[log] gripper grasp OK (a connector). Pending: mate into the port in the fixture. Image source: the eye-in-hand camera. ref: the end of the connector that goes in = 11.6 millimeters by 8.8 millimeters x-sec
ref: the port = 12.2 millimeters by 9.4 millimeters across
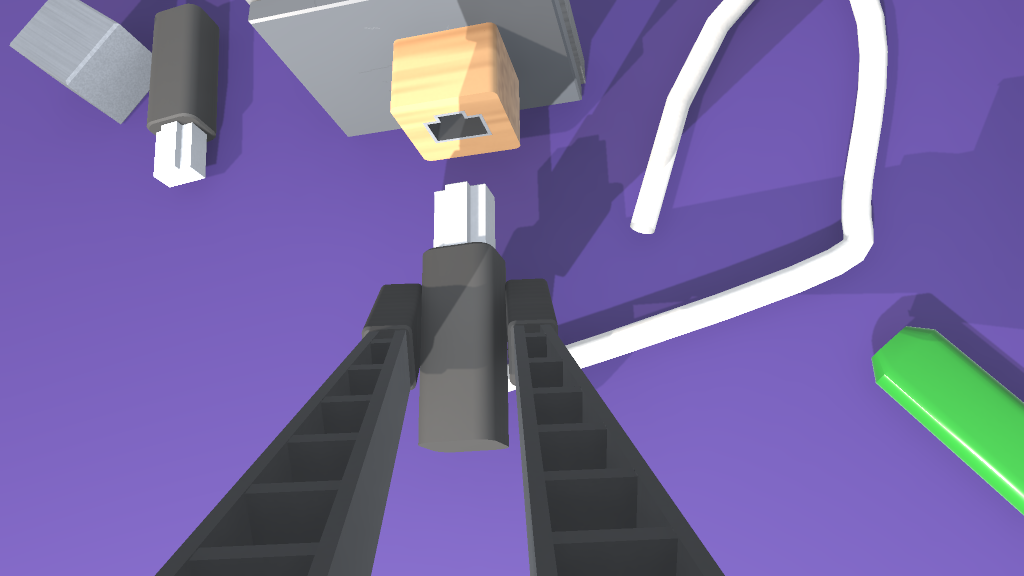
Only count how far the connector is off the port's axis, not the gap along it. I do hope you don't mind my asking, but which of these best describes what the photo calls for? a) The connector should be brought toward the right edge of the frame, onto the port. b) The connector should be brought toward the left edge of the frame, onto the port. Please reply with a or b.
b
